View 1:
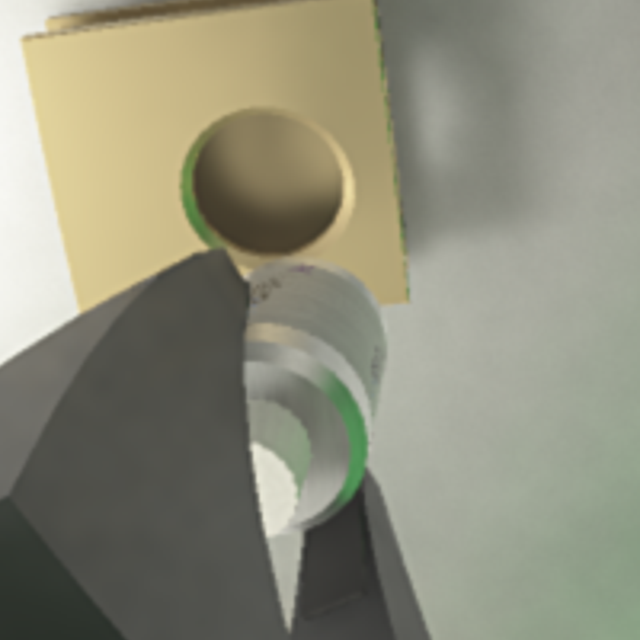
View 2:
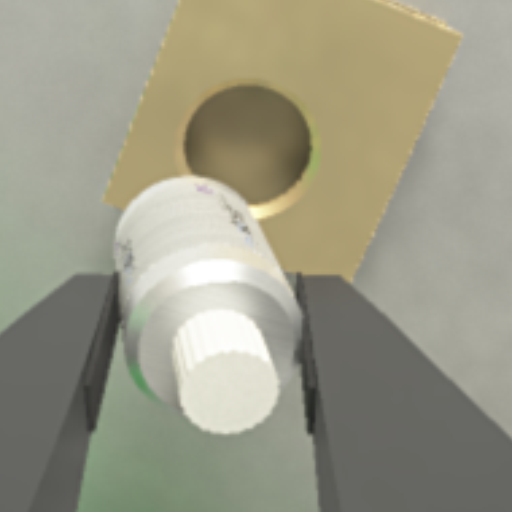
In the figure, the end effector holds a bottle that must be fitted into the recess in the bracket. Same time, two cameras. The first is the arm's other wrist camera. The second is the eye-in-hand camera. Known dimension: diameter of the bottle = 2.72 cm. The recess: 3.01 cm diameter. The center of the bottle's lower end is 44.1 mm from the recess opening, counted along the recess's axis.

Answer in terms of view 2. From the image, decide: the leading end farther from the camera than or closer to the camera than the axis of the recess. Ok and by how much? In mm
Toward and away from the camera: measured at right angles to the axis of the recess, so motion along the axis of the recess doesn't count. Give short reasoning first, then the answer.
View 2: leading end at (186, 241), recess at (247, 149)
View 1: leading end at (303, 335), recess at (266, 191)
Let g be the gap along the axis, d the offset away from view 2's camera, and s the offset to the right in view 2
s ≈ -11.3 mm
In view 2 it looks 17.1 mm out along the axis: 0.28 g + 0.96 d + 0.09 s = 17.1
In view 1 it looks 20.5 mm out along the axis: 0.37 g - 0.61 d - 0.7 s = 20.5
Solving: g = 44.0 mm, d = 6.0 mm
Answer: 6.0 mm farther

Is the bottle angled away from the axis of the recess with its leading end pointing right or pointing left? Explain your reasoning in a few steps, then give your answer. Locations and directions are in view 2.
Leading end at (186, 241)
50 mm back along its center line: (225, 376)
If it were straight, that would be at (166, 374)
The difference has a component of 58.7 px right
At about 7.23 px/mm, that's 58.7 / 7.23 = 8.1 mm
Its tail end leans asin(8.1 / 50) = 9° that way, so its leading end points left
Answer: left
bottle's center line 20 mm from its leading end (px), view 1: (284, 381)
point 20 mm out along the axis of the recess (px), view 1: (255, 230)
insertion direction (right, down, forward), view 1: [0.05, -0.27, 0.96]
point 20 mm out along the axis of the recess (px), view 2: (248, 176)
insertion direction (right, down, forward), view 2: [0.00, -0.18, 0.98]
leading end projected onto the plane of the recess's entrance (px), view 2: (197, 170)
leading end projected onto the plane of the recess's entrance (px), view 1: (319, 229)

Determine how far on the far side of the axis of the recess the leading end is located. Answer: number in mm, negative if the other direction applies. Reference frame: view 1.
5.6

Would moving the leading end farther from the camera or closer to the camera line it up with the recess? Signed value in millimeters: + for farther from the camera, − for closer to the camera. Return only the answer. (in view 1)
-5.6

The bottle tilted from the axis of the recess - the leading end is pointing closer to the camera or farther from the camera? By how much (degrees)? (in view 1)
7° farther

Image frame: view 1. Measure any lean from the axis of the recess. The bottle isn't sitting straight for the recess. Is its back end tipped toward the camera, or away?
Toward
